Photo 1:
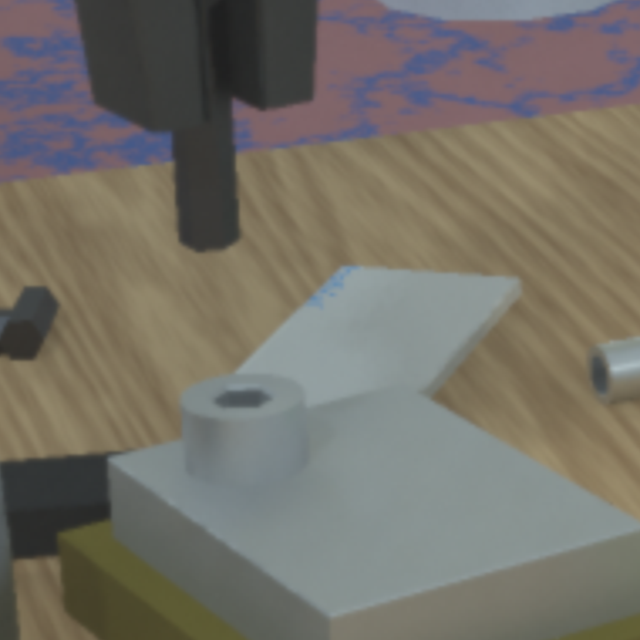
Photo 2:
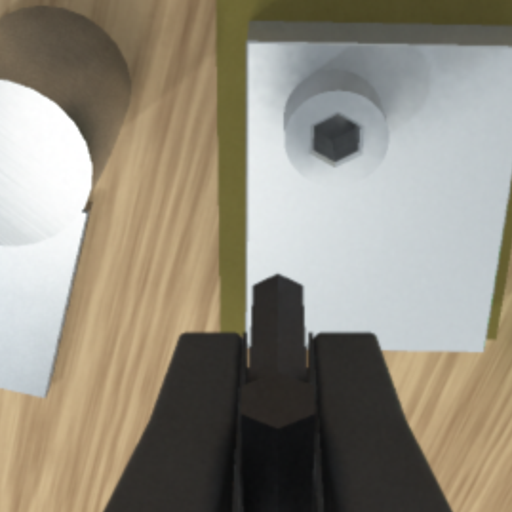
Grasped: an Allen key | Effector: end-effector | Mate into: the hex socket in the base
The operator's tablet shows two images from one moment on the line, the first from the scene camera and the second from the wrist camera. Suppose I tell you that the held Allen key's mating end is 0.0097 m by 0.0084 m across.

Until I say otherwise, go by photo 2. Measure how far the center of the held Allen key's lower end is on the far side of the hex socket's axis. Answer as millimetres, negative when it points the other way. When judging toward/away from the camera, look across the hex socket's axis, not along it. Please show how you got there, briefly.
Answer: Photo 2: tip at (277, 295), hex socket at (336, 140)
Photo 1: tip at (209, 243), hex socket at (242, 395)
Let g be the gap along the axis, d the offset away from photo 2's camera, and s the offset to the right in photo 2
s ≈ -12.4 mm
In photo 2 it looks 24.3 mm out along the axis: 0.41 g + 0.91 d + 0.08 s = 24.3
In photo 1 it looks 23.8 mm out along the axis: 0.93 g - 0.31 d + 0.19 s = 23.8
Solving: g = 32.5 mm, d = 13.1 mm
So: 13.1
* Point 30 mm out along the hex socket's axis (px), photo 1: (231, 221)
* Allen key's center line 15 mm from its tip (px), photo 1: (203, 151)
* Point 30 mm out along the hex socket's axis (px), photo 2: (347, 215)
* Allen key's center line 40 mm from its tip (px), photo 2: (277, 473)
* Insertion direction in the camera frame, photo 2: [0.00, -0.46, 0.89]
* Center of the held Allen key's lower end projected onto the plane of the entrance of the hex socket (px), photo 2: (277, 204)
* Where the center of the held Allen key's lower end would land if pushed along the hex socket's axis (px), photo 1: (222, 438)
